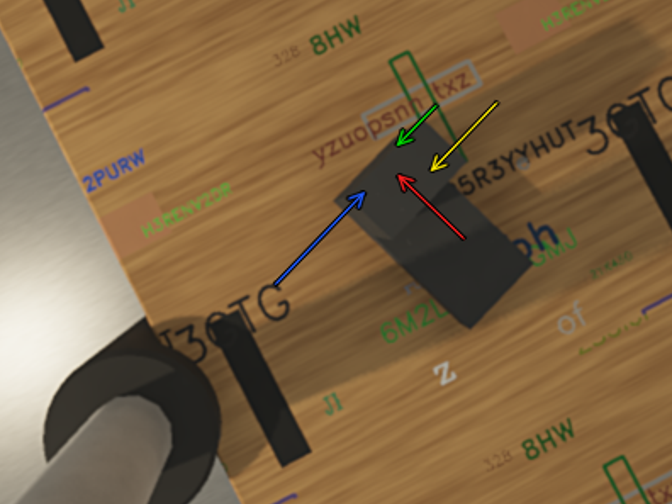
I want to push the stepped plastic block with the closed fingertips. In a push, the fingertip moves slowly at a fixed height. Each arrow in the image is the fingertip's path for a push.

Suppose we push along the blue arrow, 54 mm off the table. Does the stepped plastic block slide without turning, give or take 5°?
No.
